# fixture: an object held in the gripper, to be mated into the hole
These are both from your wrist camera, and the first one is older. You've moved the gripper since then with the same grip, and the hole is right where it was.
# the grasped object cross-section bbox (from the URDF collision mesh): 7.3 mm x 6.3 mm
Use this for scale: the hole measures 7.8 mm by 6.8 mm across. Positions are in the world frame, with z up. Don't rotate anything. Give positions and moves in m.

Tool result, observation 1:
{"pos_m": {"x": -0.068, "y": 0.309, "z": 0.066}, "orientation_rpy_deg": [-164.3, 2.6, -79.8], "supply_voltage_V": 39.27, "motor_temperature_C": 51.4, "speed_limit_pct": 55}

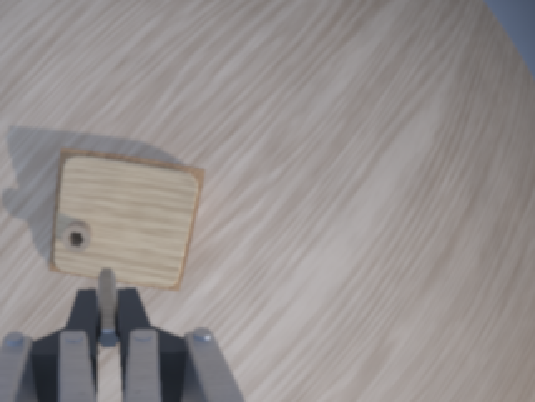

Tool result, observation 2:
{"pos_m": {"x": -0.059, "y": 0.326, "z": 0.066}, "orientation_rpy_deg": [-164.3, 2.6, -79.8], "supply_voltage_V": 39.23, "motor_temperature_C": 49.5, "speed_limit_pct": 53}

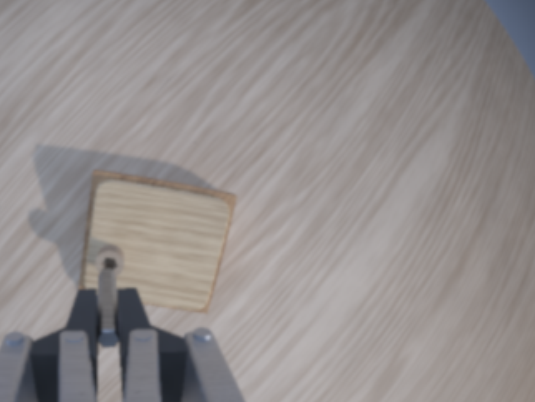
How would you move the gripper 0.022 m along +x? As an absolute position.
{"x": -0.037, "y": 0.326, "z": 0.066}
